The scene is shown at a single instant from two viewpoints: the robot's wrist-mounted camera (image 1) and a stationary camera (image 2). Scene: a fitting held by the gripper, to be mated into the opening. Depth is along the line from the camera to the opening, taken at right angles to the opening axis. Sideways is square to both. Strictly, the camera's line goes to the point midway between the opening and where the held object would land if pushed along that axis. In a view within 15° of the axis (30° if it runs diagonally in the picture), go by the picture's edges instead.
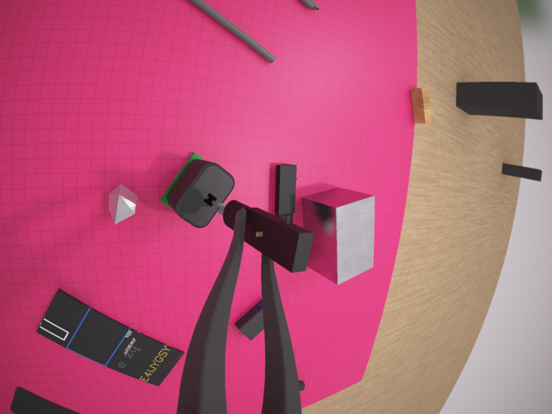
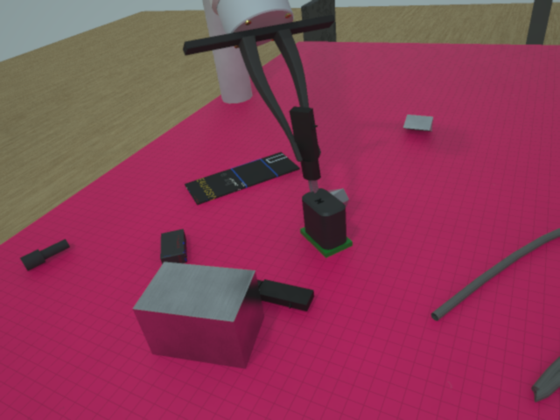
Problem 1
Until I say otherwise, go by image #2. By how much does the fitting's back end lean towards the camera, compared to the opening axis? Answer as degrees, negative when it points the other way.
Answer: 4

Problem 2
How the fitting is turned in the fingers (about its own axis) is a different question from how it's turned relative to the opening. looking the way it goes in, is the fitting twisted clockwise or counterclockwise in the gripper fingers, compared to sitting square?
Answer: counterclockwise

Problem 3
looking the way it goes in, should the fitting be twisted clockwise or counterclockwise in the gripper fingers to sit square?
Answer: clockwise

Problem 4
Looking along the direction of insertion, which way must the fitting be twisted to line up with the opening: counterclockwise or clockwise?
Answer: clockwise

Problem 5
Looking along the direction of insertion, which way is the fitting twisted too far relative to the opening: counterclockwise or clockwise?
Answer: counterclockwise

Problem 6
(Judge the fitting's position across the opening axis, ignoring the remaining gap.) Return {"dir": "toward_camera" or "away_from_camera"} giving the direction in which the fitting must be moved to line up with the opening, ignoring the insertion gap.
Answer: {"dir": "away_from_camera"}

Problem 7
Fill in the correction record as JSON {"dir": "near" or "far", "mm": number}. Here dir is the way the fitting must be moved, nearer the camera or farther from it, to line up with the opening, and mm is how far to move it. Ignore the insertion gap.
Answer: {"dir": "far", "mm": 1.9}

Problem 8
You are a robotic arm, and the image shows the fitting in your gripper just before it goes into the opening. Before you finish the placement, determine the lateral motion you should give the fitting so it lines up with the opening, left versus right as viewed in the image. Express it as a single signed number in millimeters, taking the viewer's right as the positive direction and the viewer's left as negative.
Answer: +3.6 mm

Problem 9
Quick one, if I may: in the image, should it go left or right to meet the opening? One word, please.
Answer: right

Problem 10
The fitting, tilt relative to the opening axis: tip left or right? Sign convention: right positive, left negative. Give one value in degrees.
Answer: 4

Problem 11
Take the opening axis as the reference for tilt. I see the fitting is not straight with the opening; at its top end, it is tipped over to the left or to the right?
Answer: It is tipped to the left.
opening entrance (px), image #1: (210, 199)
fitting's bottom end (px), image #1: (221, 207)
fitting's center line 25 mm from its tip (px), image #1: (241, 218)
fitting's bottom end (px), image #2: (314, 190)
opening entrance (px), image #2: (319, 201)
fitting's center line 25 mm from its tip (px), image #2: (310, 165)
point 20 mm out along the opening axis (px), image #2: (317, 181)
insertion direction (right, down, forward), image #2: [0.11, 0.81, 0.57]
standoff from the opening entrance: 0.0122 m
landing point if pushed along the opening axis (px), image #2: (315, 202)
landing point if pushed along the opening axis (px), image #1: (215, 203)
